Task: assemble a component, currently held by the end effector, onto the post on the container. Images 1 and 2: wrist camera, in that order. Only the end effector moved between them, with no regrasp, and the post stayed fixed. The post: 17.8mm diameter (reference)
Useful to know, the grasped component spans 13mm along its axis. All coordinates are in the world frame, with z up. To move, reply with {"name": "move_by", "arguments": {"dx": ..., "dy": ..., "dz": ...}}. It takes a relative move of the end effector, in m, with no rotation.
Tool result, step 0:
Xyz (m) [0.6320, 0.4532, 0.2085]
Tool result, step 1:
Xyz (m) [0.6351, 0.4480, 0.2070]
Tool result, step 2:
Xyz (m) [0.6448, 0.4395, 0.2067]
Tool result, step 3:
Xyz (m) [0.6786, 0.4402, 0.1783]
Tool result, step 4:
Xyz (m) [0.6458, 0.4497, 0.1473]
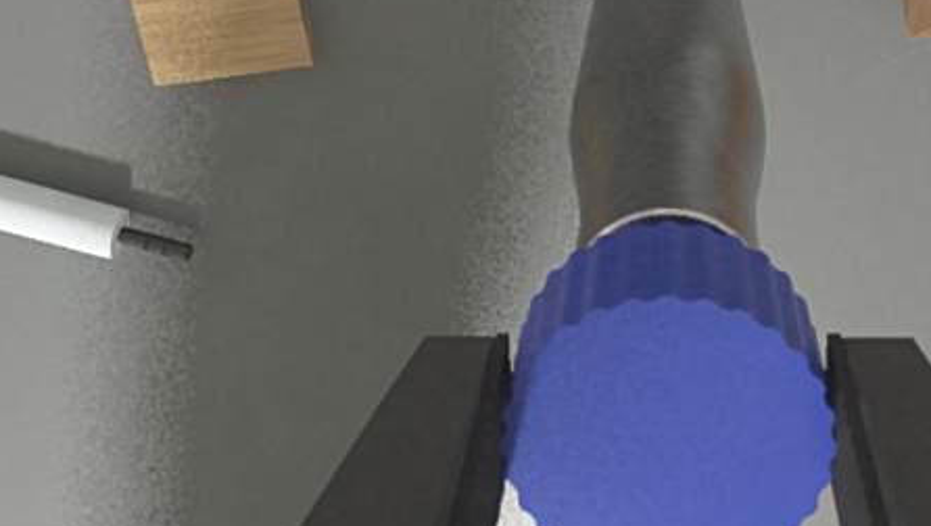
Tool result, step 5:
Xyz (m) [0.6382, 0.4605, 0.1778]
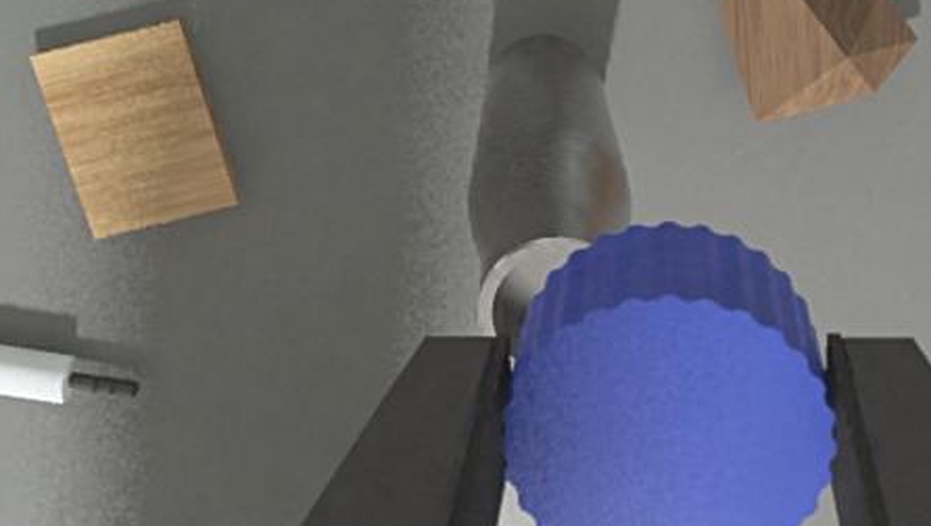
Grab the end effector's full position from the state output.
[0.6382, 0.4605, 0.1778]
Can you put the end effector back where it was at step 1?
{"name": "move_by", "arguments": {"dx": -0.0031, "dy": -0.0125, "dz": 0.0292}}
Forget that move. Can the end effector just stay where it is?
{"name": "move_by", "arguments": {"dx": 0.0000, "dy": 0.0000, "dz": 0.0000}}
